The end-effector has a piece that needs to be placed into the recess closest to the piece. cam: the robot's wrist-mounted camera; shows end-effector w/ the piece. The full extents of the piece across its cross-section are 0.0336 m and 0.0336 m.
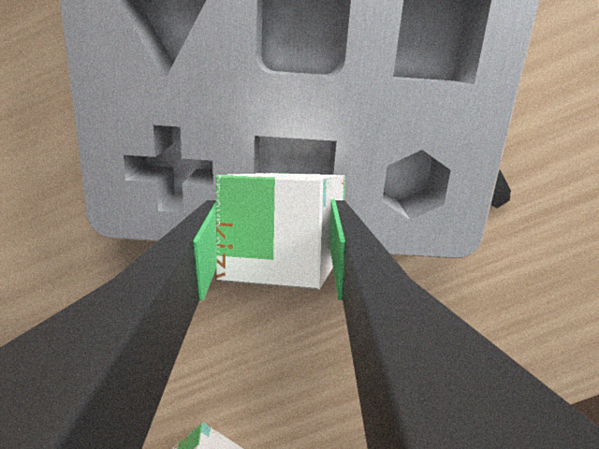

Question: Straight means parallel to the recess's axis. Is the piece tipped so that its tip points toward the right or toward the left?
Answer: Its tip points toward the right.

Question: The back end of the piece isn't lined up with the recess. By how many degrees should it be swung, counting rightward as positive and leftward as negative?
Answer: +12.0°

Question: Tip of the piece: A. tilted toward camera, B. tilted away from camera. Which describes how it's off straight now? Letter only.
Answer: B

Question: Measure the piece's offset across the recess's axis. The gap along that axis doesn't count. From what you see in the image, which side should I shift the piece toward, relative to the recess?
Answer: The left

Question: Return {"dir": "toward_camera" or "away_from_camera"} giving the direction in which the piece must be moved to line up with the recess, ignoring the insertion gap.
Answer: {"dir": "toward_camera"}

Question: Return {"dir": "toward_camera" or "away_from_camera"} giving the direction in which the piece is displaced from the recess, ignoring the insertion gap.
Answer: {"dir": "away_from_camera"}

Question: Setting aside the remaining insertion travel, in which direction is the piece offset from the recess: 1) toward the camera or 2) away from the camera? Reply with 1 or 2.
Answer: 2

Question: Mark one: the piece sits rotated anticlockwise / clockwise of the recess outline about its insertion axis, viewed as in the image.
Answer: anticlockwise
